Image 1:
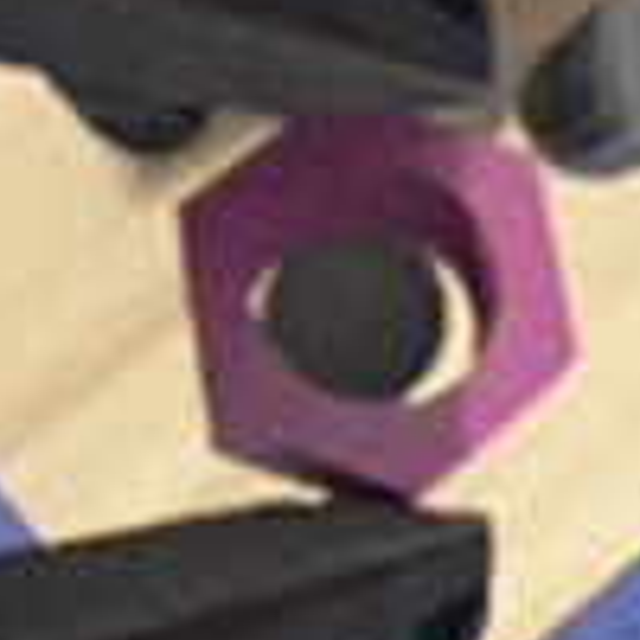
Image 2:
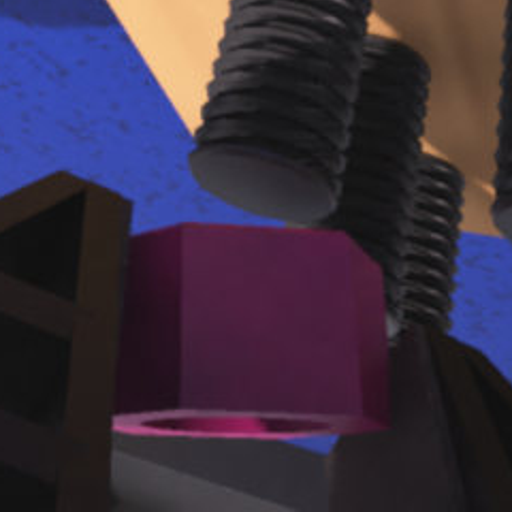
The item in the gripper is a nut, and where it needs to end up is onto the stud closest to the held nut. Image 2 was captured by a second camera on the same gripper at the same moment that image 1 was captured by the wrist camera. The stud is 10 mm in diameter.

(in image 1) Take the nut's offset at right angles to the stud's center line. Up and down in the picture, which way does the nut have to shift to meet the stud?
Up
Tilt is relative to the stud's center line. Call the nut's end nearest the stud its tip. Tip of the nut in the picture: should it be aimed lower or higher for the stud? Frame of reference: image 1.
higher
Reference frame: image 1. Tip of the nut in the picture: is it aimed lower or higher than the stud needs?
lower
